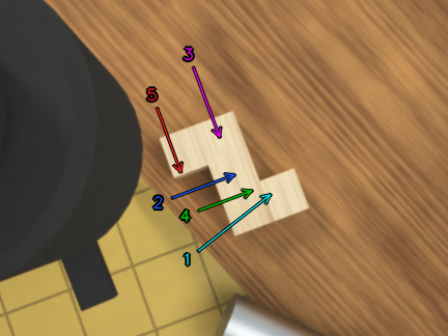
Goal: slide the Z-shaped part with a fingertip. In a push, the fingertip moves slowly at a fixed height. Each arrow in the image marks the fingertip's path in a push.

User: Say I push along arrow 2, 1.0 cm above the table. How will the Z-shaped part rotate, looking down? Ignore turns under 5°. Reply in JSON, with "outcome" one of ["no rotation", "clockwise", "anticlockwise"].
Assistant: {"outcome": "no rotation"}
